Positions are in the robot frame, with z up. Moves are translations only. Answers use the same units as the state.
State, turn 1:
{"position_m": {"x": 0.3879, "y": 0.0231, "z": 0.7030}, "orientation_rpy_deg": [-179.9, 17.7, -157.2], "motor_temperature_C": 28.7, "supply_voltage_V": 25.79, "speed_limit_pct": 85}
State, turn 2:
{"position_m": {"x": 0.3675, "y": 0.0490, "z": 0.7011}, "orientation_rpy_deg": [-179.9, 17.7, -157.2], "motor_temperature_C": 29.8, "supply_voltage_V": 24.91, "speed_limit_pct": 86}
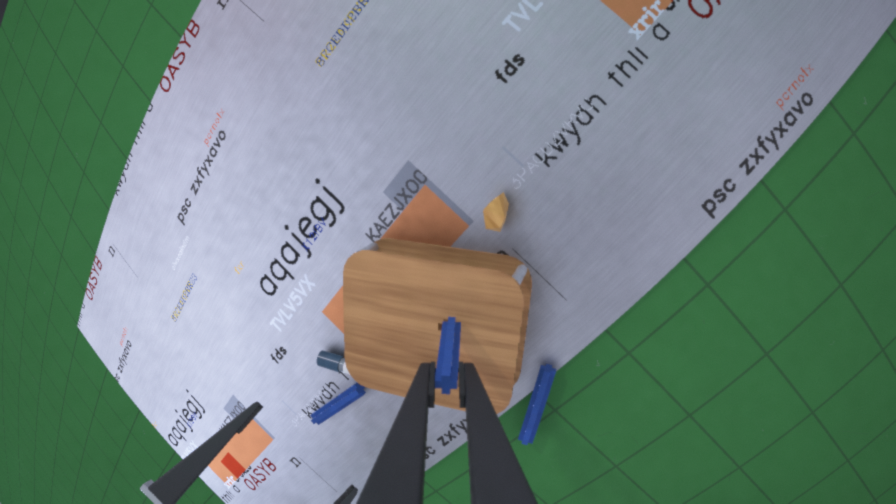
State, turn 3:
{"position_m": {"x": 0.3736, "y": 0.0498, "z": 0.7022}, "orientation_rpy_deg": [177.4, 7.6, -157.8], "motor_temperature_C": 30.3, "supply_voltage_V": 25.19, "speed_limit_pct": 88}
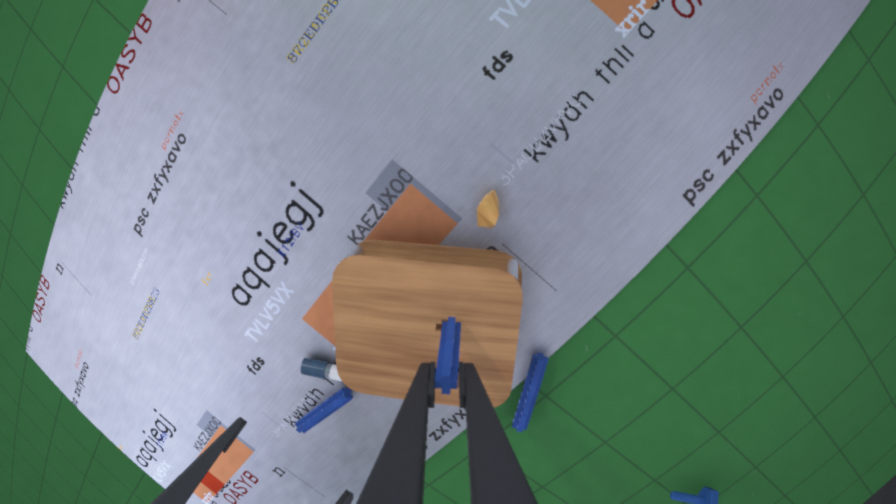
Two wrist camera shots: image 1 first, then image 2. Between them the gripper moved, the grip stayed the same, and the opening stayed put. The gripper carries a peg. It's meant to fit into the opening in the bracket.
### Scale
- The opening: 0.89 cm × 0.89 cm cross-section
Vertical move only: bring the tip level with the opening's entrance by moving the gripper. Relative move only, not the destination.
{"x": 0.0000, "y": 0.0000, "z": -0.0044}
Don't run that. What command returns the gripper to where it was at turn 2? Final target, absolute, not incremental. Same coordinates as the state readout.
{"x": 0.3675, "y": 0.0490, "z": 0.7011}
